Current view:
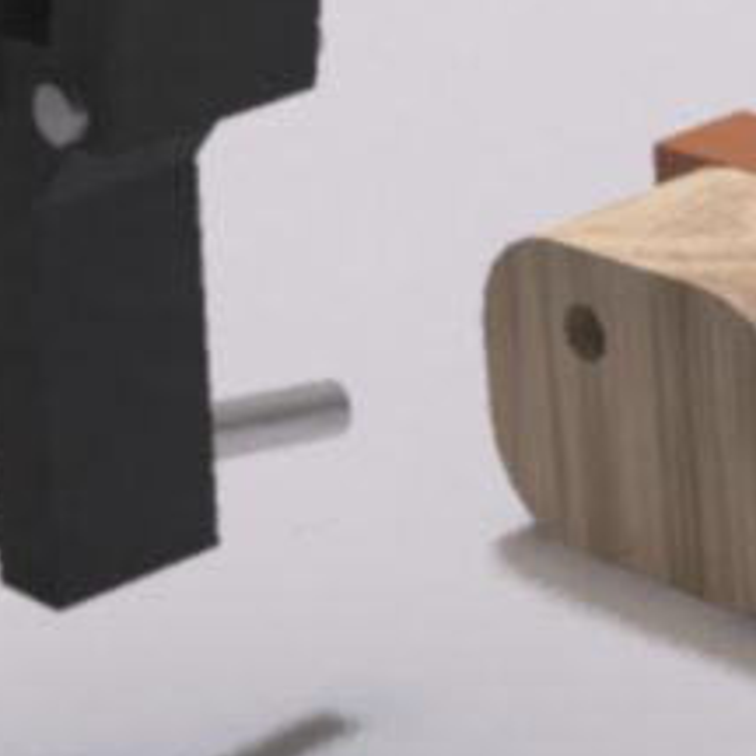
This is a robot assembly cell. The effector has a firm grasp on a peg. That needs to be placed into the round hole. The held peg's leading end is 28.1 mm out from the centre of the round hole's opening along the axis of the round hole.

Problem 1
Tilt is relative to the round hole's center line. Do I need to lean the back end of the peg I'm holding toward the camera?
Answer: No.
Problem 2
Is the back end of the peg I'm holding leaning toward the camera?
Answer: Yes.
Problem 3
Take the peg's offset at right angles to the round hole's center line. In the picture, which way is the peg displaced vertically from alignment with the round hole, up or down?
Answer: Up
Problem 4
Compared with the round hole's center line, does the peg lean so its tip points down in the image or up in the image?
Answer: Down
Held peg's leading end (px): [332, 407]
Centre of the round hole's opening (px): [584, 333]
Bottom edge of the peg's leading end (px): [340, 436]
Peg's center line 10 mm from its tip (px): [241, 426]
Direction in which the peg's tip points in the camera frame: [0.75, -0.11, 0.65]
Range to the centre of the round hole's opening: 37.9 cm
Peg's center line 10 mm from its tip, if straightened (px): [240, 444]
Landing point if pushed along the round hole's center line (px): [575, 310]
